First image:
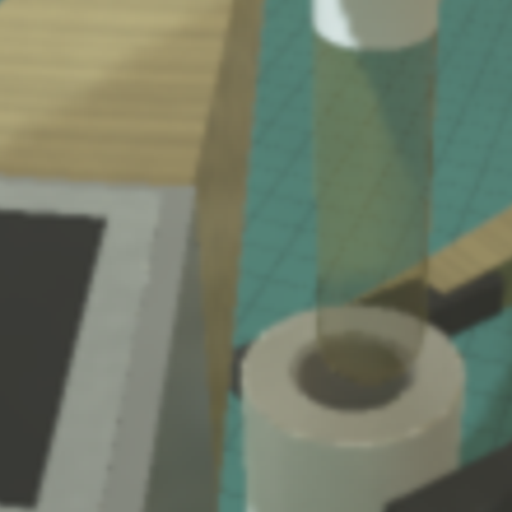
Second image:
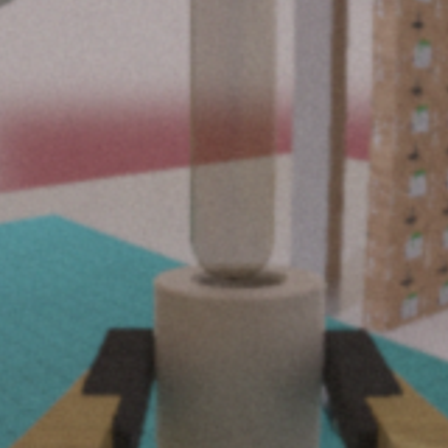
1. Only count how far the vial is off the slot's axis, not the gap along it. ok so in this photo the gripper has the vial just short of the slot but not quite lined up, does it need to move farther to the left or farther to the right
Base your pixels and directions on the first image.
farther to the left
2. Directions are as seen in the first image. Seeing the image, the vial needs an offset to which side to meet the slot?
The left
